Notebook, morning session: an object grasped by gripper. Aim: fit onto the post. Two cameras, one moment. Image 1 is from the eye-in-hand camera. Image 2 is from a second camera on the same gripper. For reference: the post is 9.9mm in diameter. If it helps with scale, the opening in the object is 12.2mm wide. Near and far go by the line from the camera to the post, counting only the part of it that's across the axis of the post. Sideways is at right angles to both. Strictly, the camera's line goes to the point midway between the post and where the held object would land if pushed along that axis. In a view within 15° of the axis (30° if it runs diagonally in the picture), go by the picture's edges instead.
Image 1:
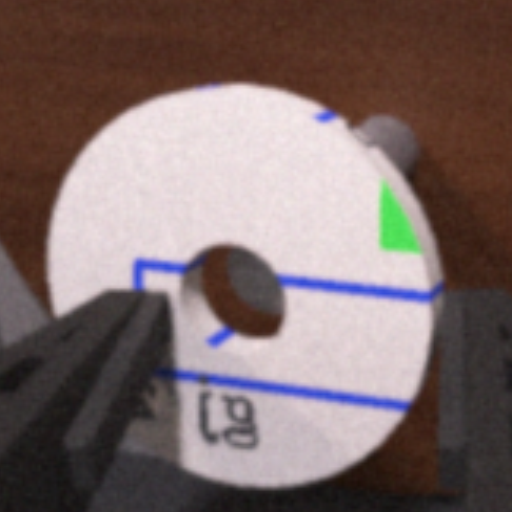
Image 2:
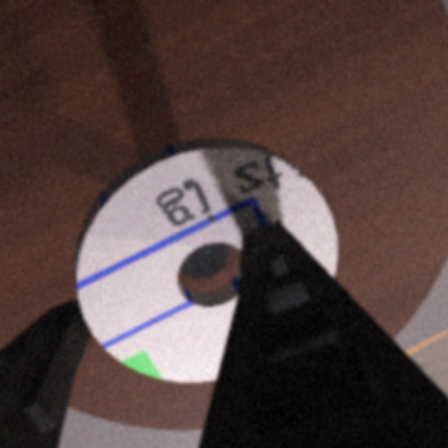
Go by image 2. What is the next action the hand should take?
Swing the object's back end 10° towards the camera, pivoting on its leading end. Then push it straight on.
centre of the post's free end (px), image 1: [268, 274]
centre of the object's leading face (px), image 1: [252, 287]
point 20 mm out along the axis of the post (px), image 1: [187, 361]
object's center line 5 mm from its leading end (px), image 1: [232, 299]
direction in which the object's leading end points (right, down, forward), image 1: [0.25, -0.32, 0.92]
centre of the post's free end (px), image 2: [201, 252]
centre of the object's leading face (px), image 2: [206, 261]
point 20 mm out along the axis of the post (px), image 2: [221, 296]
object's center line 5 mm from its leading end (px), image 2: [213, 275]
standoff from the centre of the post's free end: 3.9 mm
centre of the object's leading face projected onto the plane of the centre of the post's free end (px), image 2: [203, 253]
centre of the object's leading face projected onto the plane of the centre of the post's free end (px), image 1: [266, 272]

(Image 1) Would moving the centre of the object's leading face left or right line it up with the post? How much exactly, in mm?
0.4 mm right
